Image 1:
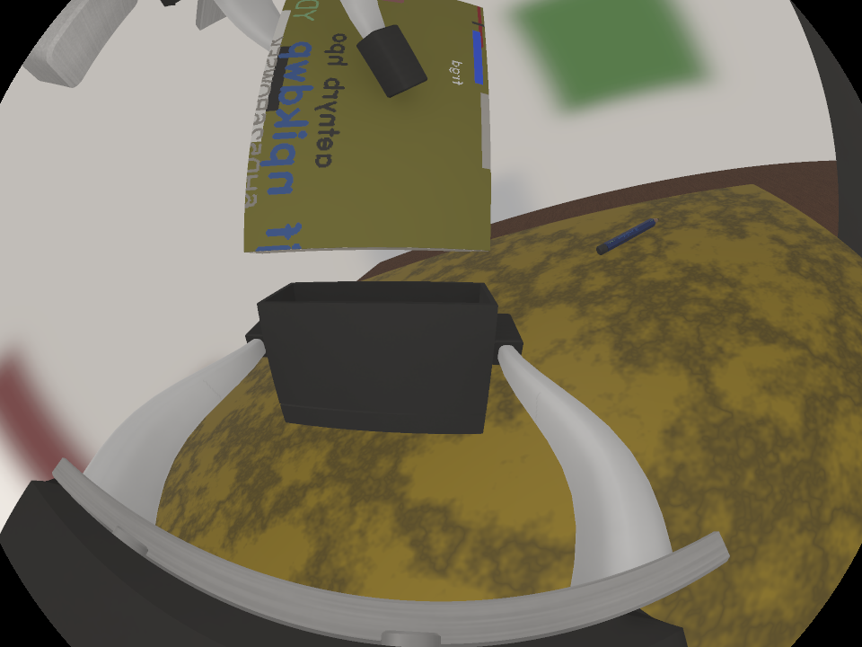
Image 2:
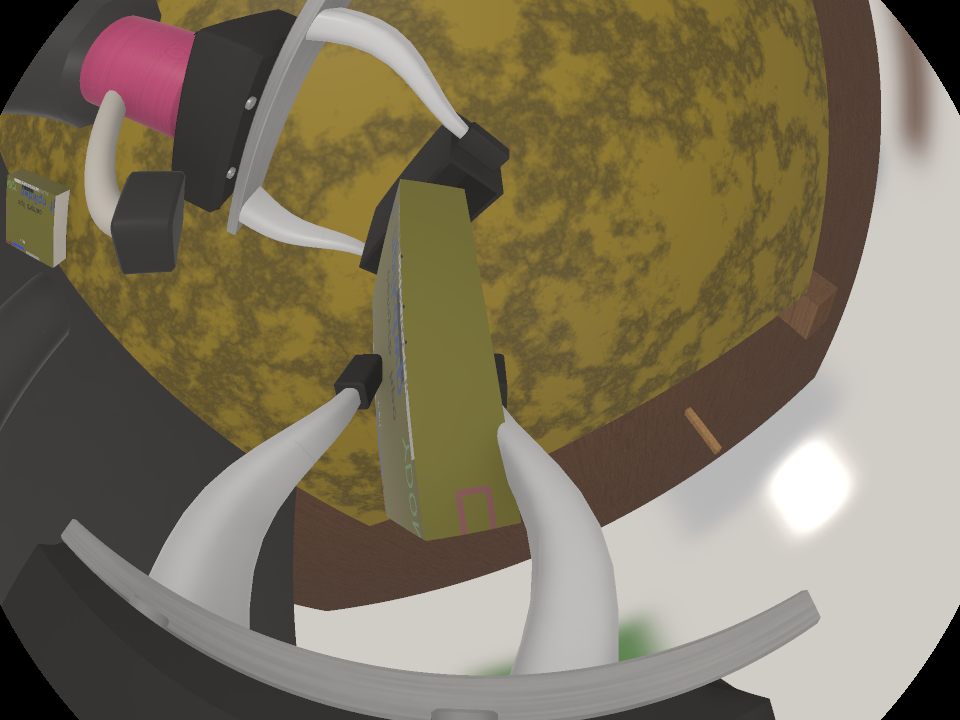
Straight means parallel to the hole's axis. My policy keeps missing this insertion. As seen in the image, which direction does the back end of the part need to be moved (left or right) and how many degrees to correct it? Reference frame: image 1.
Left, 2 degrees
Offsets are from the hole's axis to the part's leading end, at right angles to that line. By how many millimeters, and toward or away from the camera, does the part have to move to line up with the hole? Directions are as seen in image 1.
4.3 mm away from the camera.
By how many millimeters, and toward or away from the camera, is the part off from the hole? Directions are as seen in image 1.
4.3 mm toward the camera.
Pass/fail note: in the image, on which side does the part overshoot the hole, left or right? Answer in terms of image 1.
Left
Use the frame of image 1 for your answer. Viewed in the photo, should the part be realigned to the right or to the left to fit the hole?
Right
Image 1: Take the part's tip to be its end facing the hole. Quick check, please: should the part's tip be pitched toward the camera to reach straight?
No
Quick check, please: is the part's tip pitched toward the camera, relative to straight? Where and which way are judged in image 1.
Yes
